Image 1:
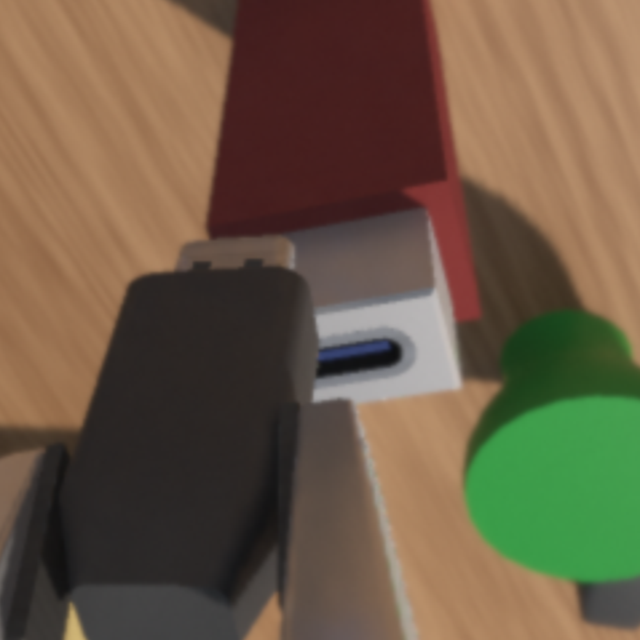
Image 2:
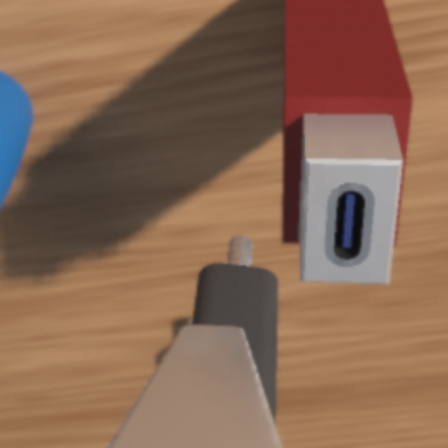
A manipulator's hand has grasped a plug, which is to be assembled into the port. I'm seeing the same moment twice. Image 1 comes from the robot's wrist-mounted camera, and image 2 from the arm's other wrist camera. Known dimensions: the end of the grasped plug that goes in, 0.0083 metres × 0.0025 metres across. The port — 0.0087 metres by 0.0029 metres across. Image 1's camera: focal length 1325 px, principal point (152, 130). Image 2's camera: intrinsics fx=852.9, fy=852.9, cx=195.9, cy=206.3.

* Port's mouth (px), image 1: (344, 359)
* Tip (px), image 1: (237, 250)
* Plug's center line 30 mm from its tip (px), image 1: (161, 593)
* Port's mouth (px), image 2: (349, 225)
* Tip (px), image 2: (238, 263)
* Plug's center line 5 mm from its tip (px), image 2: (235, 294)
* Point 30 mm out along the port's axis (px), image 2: (373, 444)
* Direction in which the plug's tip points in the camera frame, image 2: [0.09, -0.59, 0.80]
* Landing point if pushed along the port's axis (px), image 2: (238, 261)
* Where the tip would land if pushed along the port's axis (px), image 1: (237, 246)
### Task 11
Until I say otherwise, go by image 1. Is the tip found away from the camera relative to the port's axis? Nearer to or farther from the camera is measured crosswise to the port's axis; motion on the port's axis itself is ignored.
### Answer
No
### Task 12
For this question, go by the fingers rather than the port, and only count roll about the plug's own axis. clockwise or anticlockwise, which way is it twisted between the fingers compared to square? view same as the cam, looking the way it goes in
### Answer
clockwise
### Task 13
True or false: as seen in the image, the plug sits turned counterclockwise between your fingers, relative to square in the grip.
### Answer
False
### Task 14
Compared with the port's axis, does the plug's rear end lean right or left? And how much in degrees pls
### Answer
Left, 4 deg
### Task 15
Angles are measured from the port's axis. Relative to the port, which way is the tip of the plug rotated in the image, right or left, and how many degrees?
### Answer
Right, 4 degrees
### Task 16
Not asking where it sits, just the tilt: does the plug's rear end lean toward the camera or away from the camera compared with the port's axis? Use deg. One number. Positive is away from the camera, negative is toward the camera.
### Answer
1
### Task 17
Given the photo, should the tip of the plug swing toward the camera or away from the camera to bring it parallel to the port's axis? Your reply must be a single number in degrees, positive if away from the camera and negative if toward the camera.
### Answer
1
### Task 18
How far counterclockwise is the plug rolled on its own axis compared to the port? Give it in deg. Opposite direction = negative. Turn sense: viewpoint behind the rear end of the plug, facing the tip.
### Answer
-6
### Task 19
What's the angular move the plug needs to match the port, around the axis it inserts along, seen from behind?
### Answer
6 degrees counterclockwise
